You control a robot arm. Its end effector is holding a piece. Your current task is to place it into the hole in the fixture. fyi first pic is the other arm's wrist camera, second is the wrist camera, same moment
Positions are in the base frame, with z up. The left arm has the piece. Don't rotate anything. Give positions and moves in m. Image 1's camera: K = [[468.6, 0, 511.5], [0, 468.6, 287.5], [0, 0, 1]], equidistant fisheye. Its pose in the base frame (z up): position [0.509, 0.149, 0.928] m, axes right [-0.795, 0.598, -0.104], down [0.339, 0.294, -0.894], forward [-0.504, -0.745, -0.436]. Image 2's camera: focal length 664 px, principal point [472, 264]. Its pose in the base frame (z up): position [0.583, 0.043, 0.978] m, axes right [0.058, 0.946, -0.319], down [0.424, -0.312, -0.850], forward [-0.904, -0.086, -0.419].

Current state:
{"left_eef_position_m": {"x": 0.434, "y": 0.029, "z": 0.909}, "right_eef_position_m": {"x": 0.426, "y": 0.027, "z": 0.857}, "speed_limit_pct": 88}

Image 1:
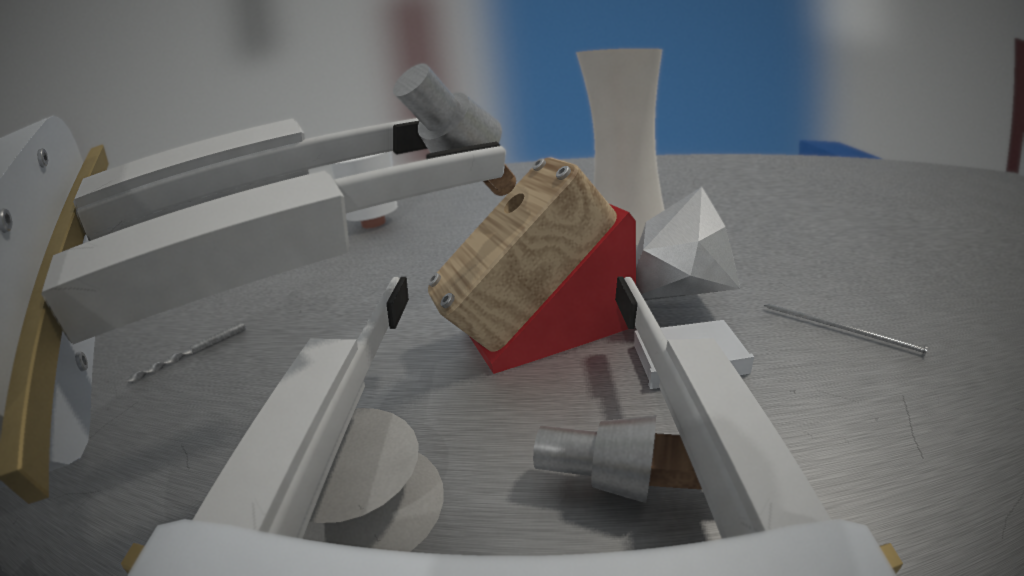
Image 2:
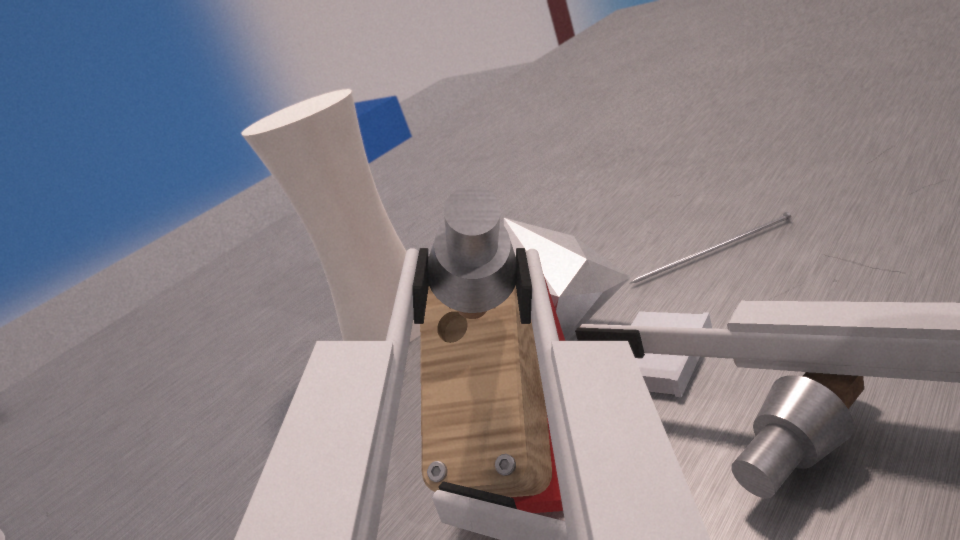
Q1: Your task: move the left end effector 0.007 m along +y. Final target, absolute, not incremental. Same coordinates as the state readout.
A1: {"x": 0.434, "y": 0.036, "z": 0.909}
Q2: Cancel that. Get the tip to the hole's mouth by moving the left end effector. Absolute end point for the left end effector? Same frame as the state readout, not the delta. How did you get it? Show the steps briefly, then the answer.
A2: Now at {"x": 0.434, "y": 0.029, "z": 0.909}
Move by {"x": -0.010, "y": -0.009, "z": -0.010}
x: 0.434 - 0.010 = 0.424
y: 0.029 - 0.009 = 0.020
z: 0.909 - 0.010 = 0.899
=> {"x": 0.424, "y": 0.020, "z": 0.899}
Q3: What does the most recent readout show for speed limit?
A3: 88%
